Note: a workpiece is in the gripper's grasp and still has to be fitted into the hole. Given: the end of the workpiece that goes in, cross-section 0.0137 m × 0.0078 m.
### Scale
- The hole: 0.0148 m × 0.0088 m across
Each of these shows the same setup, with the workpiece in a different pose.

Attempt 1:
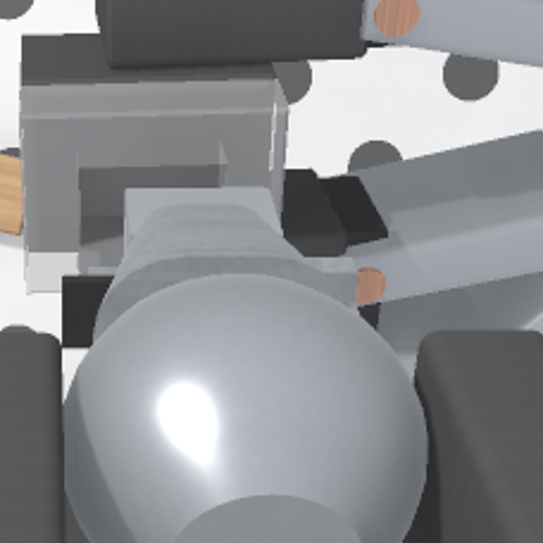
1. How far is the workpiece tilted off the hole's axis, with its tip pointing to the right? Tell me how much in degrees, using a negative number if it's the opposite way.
0

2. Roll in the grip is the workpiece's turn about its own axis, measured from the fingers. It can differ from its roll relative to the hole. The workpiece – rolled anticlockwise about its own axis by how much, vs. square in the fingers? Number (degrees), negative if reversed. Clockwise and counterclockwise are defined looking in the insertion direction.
0

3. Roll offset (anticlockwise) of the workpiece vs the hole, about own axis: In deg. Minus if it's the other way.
-1

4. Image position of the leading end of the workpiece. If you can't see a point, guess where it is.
(194, 221)

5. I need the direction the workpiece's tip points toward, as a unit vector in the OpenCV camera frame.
[0.00, -0.53, 0.85]

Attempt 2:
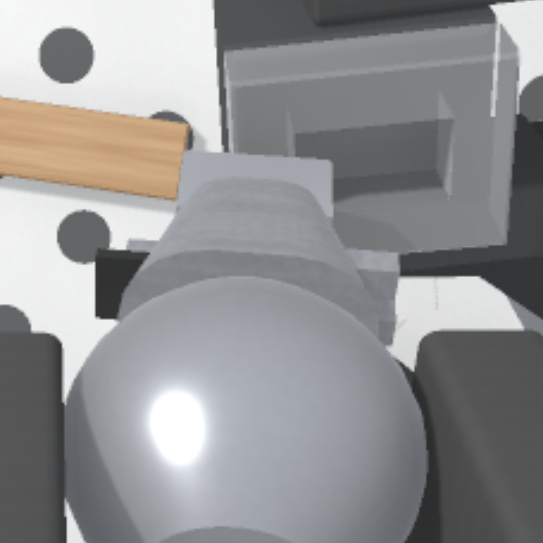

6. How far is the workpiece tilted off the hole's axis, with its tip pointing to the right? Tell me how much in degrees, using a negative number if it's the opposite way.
+8

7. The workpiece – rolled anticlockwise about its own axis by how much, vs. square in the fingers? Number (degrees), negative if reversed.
+1

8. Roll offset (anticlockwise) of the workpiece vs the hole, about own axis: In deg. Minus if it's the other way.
-7

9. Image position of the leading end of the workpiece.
(253, 187)

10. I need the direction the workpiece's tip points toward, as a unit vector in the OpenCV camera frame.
[0.15, -0.62, 0.77]

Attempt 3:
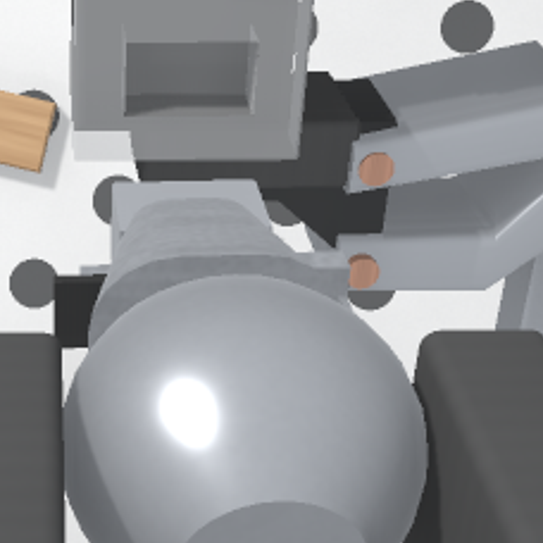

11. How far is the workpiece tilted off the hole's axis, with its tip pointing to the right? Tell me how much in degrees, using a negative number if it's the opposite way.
-2

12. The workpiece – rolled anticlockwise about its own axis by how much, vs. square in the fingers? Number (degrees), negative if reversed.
0

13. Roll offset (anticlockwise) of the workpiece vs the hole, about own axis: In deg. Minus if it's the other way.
0

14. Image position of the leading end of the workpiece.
(181, 215)

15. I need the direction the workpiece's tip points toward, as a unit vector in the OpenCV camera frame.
[-0.04, -0.55, 0.84]
